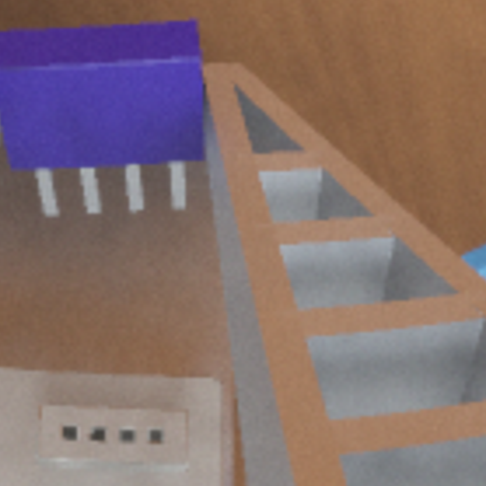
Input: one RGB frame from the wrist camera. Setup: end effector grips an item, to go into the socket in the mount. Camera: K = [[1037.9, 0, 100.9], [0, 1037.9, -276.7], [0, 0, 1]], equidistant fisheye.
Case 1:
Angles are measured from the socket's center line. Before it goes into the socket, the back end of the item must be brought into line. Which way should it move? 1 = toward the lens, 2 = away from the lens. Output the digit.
1
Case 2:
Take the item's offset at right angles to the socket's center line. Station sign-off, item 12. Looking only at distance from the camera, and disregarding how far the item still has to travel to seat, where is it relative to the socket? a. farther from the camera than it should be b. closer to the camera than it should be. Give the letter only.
a
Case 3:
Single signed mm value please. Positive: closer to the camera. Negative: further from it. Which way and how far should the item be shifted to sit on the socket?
3
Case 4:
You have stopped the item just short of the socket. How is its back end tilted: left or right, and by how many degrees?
Left, 4°
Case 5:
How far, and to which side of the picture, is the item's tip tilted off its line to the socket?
4° to the right
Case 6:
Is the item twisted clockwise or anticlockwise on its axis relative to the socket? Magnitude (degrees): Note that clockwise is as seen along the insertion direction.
3° anticlockwise
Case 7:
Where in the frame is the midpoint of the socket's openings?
x=112, y=434
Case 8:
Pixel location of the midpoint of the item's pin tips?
x=115, y=206
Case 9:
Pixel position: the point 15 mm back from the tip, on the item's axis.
x=104, y=126
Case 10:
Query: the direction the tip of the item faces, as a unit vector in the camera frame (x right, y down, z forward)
[0.09, 0.89, 0.44]
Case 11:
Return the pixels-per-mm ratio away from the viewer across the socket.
4.9
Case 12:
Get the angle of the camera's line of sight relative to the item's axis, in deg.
37
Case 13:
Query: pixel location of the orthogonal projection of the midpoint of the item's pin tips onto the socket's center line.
x=111, y=226
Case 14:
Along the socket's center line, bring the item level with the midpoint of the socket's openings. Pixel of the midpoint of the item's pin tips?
x=115, y=420
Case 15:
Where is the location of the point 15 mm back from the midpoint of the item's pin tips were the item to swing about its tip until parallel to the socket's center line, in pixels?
x=115, y=136
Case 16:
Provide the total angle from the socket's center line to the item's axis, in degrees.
7
